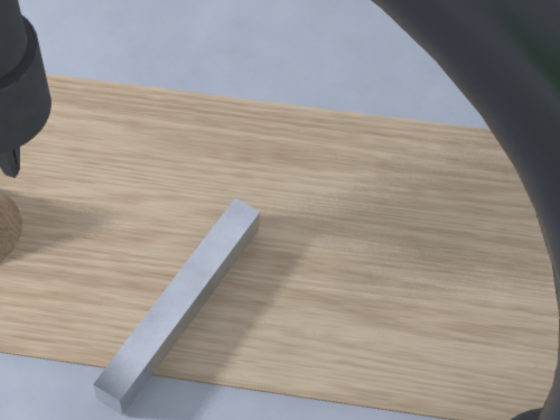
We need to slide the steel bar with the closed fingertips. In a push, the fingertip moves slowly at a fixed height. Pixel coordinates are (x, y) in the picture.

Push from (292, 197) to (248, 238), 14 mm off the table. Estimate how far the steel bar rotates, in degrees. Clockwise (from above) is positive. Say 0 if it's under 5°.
0
